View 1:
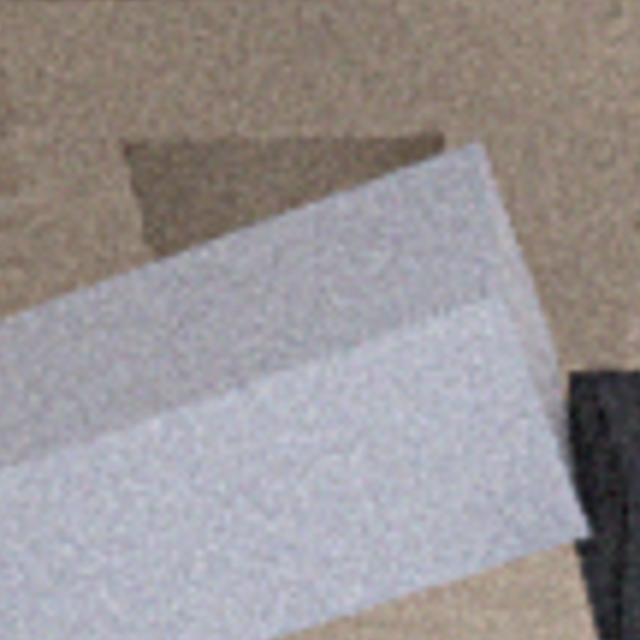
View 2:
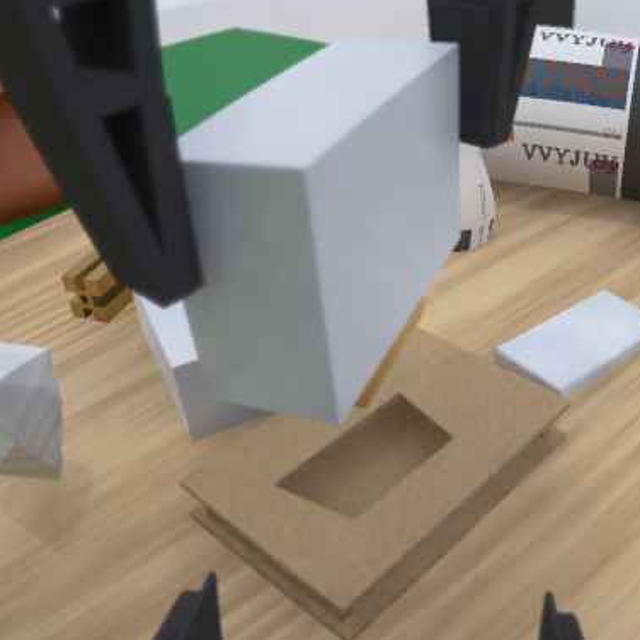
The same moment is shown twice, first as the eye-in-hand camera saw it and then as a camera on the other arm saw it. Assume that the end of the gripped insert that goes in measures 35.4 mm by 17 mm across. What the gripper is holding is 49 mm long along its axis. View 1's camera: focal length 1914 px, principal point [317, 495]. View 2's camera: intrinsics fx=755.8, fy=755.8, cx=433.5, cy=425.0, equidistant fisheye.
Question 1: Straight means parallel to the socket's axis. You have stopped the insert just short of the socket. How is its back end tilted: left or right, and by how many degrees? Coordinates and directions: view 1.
Left, 2°
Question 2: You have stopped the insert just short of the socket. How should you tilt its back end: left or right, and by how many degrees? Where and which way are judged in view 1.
Right, 2°
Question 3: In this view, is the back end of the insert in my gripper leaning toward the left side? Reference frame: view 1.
Yes
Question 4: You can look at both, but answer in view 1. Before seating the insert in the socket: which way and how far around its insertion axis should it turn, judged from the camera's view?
clockwise 21°
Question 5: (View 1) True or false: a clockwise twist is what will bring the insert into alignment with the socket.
True
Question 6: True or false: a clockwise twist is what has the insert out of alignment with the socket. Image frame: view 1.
False
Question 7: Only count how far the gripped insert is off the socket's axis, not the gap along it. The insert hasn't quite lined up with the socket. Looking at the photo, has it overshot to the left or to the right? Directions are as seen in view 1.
It has overshot to the left.
